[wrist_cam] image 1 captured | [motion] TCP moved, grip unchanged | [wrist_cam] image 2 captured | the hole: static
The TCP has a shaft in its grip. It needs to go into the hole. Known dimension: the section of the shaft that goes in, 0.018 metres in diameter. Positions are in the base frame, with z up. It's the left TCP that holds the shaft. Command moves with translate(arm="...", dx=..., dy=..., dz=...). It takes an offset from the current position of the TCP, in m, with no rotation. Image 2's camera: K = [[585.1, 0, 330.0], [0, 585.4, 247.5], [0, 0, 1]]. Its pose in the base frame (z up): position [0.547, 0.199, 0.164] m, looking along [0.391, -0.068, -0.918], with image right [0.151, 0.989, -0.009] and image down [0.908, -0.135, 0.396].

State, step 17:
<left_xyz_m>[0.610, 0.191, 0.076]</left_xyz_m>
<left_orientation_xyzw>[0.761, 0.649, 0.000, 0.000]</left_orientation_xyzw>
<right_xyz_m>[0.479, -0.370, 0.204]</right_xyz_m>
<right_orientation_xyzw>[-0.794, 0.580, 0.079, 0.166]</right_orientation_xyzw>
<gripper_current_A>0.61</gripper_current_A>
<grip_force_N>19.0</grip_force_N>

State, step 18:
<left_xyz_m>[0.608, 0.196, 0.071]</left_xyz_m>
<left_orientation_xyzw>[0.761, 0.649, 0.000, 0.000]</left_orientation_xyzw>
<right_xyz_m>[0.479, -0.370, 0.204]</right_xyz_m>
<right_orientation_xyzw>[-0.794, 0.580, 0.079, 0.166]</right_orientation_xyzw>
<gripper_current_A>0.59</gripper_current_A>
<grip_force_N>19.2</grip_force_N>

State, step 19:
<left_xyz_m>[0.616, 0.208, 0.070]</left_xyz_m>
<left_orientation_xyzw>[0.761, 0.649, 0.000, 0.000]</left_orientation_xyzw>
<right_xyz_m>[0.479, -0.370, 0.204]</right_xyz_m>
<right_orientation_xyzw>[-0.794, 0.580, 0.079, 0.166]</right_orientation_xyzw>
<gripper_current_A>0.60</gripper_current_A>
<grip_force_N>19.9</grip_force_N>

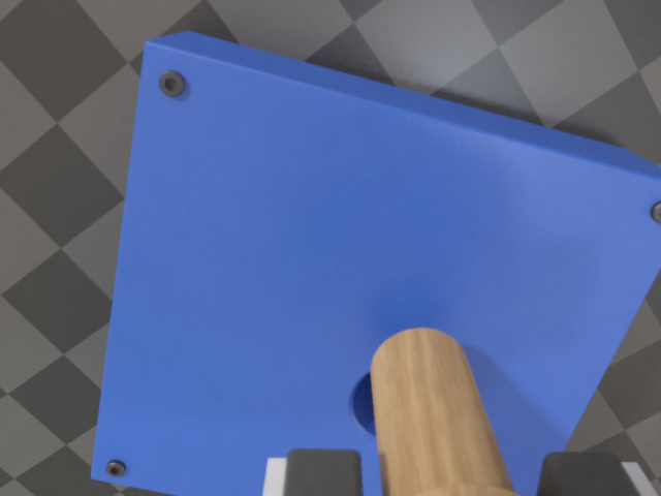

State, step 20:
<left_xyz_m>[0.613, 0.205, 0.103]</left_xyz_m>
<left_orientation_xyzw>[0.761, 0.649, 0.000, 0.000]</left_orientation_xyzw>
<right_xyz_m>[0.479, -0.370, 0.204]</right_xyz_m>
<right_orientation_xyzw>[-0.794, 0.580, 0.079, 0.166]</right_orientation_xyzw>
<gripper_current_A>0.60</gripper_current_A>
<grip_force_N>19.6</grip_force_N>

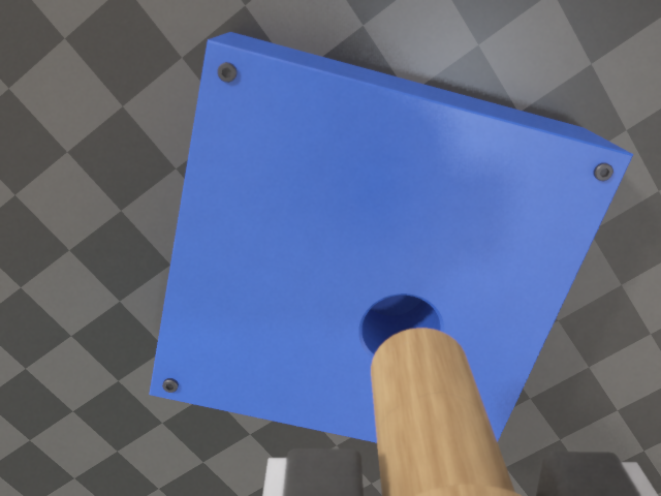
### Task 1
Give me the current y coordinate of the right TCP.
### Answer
-0.370

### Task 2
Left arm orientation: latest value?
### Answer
[0.761, 0.649, 0.000, 0.000]

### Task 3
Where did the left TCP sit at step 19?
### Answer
[0.616, 0.208, 0.070]

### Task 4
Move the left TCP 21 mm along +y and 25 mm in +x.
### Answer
translate(arm="left", dx=0.025, dy=0.021, dz=0.000)
